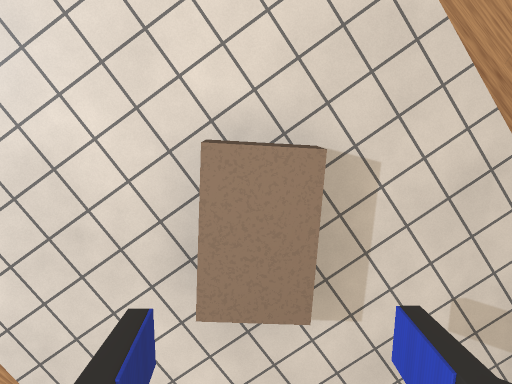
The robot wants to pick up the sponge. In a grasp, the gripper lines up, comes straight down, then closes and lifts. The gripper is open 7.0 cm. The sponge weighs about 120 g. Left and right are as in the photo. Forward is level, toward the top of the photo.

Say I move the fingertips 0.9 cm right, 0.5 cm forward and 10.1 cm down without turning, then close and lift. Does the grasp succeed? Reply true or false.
false

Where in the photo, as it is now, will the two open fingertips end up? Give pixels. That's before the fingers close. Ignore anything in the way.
(212, 223) and (337, 223)

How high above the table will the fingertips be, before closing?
0.4 cm
